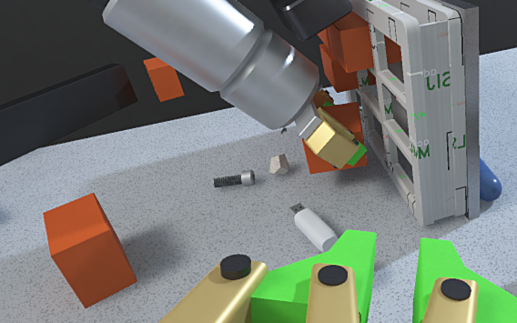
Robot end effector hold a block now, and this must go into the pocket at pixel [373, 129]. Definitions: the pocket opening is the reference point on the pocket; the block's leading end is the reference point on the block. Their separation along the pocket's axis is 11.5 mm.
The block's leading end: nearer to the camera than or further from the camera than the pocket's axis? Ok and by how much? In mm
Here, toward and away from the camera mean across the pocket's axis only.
Can't tell exactly from this view: probably between 17 mm nearer and 0 mm. A closer look or another angle would help.
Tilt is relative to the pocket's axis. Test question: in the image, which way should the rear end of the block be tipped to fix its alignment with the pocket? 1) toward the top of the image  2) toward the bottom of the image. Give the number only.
2
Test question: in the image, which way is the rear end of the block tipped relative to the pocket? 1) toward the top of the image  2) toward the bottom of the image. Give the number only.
1
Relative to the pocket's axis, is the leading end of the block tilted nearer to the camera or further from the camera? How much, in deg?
Nearer, 10°
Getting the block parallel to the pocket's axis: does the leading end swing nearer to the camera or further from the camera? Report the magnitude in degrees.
Further, 10°
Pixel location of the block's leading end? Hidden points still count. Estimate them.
(362, 131)
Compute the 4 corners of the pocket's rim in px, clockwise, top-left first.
(362, 100), (381, 126), (385, 160), (366, 131)
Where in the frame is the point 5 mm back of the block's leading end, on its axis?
(356, 132)
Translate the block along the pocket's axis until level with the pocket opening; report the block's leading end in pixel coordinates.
(376, 128)
